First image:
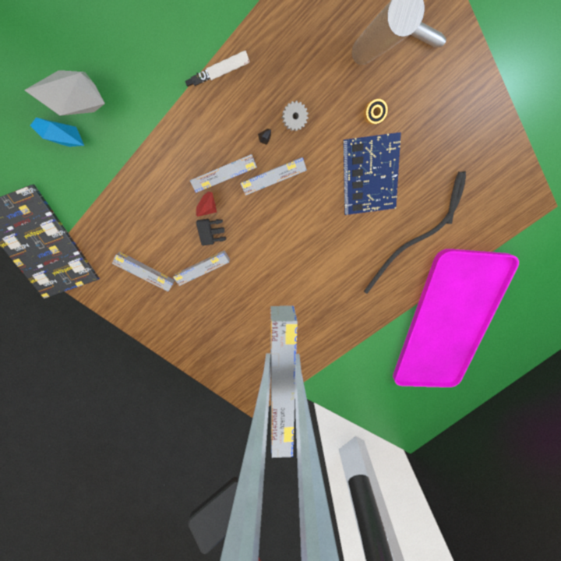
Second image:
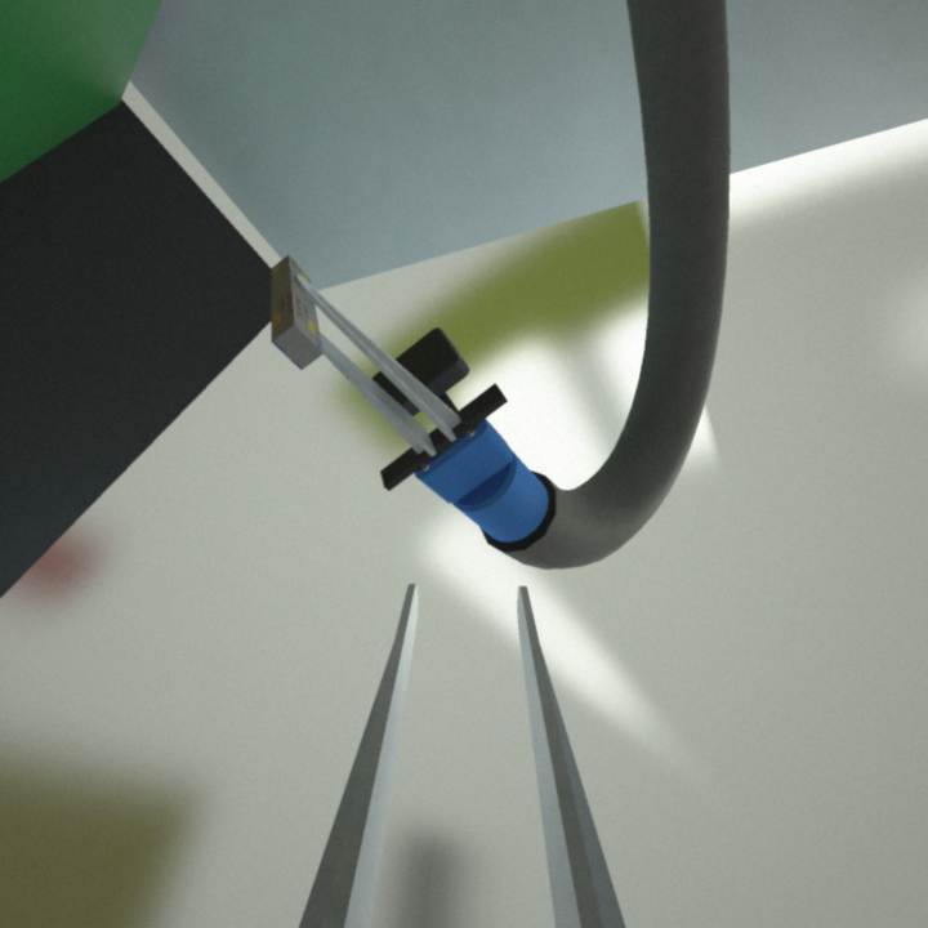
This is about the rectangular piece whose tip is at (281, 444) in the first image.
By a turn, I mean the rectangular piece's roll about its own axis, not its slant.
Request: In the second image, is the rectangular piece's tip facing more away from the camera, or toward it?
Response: Toward
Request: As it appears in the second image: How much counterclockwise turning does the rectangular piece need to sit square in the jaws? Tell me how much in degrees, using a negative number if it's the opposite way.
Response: +4
